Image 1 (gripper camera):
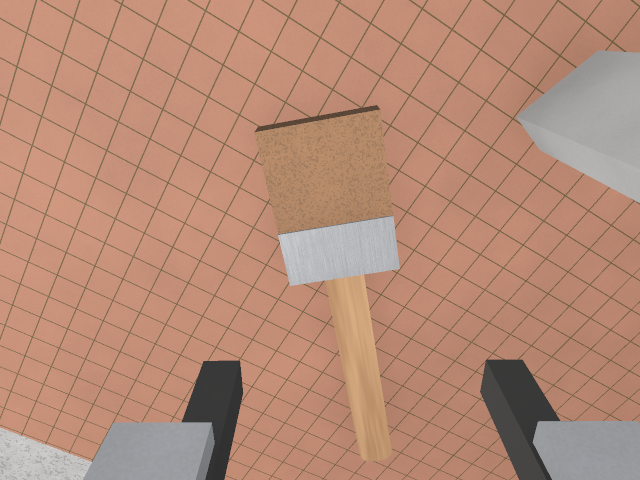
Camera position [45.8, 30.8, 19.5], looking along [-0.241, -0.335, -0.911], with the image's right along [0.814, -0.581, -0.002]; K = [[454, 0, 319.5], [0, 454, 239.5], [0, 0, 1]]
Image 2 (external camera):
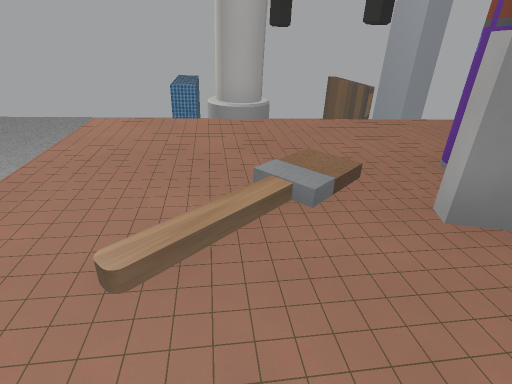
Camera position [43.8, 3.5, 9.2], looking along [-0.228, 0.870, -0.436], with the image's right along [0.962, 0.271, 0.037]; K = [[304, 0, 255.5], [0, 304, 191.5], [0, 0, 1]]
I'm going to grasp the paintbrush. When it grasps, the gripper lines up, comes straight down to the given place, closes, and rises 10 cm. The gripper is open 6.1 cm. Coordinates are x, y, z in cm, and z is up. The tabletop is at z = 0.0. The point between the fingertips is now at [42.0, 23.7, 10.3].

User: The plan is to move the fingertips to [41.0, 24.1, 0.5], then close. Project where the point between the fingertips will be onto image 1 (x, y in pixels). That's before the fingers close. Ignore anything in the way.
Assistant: [321, 231]

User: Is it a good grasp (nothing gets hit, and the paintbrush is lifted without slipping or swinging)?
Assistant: No.
